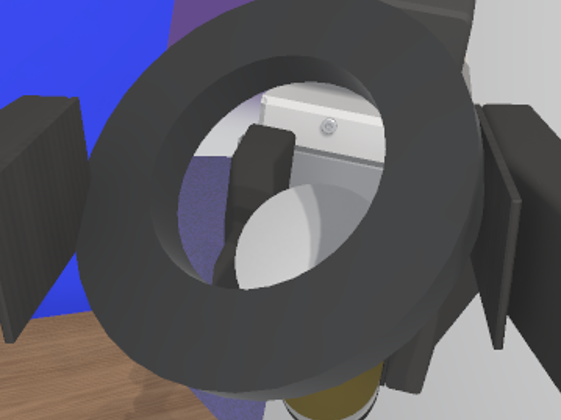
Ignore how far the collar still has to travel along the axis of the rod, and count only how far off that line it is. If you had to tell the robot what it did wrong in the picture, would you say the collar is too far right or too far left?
I'd say it's too far left.

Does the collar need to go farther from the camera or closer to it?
Closer to the camera, by 4.3 mm.

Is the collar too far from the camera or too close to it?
Too far from the camera, by 4.3 mm.

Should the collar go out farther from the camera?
No

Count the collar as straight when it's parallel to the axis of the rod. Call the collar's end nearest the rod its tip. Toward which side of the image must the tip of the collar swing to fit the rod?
Left

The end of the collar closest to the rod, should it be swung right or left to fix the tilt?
It should be swung left.

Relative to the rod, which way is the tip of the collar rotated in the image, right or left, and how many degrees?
Right, 19 degrees
